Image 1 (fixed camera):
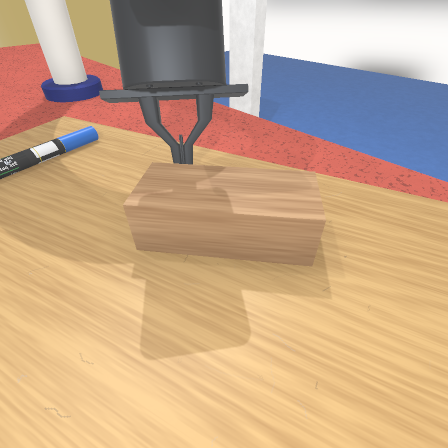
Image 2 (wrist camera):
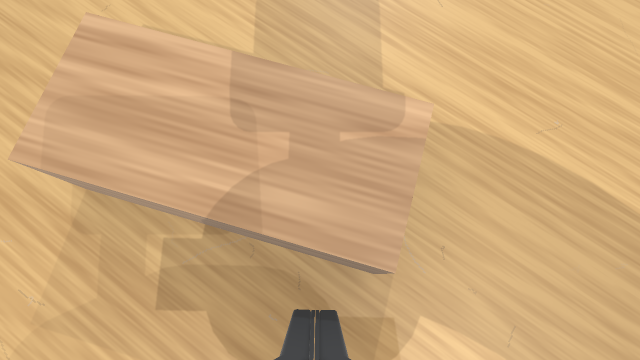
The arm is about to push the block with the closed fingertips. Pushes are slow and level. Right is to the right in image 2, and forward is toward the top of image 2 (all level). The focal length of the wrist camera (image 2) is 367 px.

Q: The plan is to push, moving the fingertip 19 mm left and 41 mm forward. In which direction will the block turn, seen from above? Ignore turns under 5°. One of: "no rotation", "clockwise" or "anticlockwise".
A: anticlockwise
